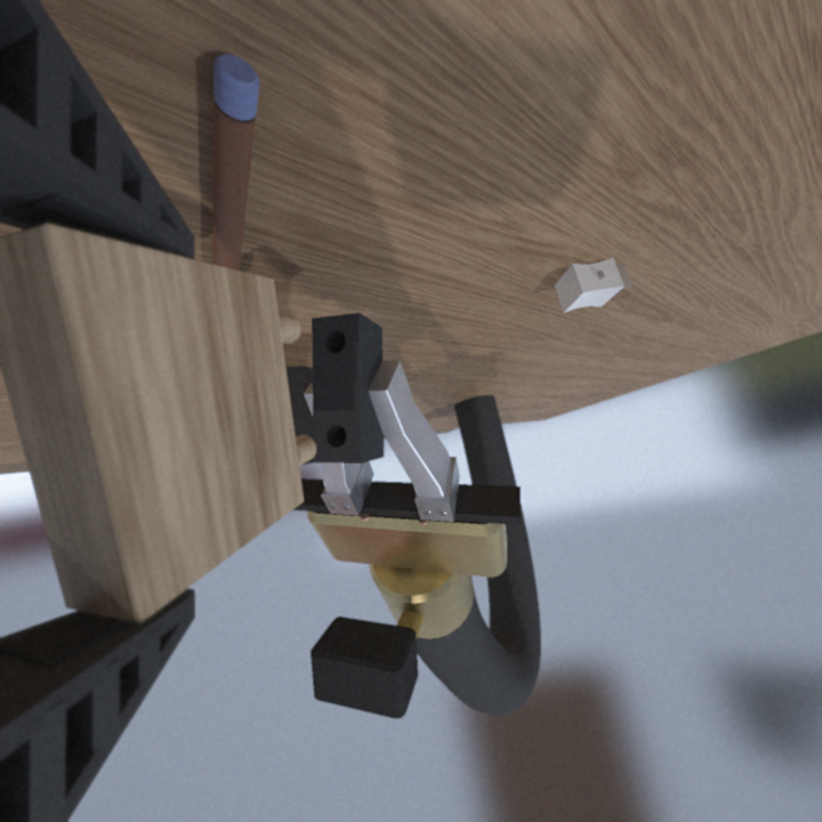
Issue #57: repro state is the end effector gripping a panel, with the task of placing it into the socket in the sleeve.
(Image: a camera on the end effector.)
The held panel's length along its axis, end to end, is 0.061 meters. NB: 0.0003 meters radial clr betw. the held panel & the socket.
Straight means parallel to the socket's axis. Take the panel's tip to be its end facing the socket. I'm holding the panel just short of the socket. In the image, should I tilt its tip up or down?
Down

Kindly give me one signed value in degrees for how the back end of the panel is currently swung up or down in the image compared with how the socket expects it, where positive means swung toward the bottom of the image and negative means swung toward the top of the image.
+12°

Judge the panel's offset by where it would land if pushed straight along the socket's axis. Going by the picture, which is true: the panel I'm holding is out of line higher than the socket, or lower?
lower

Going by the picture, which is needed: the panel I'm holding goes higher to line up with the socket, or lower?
higher

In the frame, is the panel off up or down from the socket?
down

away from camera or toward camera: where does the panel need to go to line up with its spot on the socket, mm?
away from camera, 3.6 mm

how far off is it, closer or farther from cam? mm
closer, 3.6 mm
